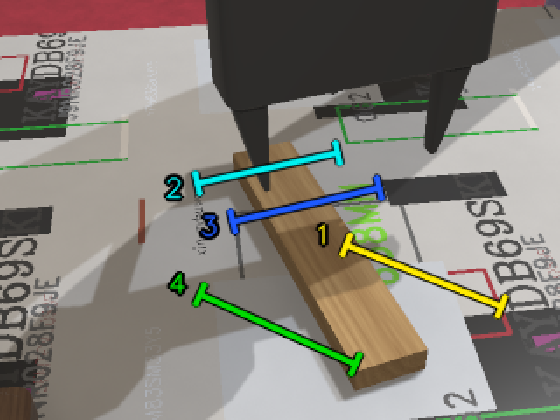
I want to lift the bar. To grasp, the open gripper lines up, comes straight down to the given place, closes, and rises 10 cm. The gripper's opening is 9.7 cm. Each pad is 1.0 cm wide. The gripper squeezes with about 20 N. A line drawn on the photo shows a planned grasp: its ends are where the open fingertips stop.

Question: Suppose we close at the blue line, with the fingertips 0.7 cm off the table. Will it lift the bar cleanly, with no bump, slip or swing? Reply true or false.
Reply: true
